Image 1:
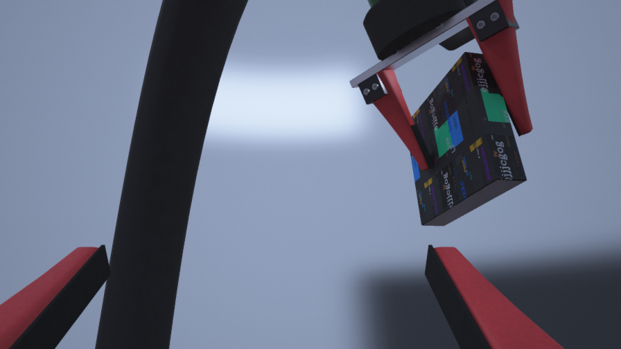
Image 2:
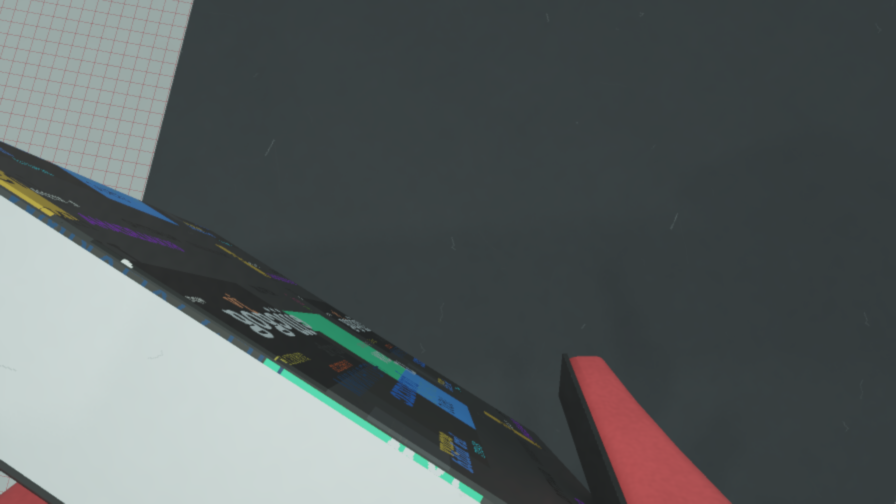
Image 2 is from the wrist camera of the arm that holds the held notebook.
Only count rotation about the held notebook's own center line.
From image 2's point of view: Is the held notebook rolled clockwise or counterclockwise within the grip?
Clockwise
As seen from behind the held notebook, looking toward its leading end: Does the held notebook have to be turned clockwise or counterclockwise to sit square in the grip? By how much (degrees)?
Counterclockwise, 31 degrees
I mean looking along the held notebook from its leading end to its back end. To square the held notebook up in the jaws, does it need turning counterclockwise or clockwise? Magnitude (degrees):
Clockwise, 31 degrees
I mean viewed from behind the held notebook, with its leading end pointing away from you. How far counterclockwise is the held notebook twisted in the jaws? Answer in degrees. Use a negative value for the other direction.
-31
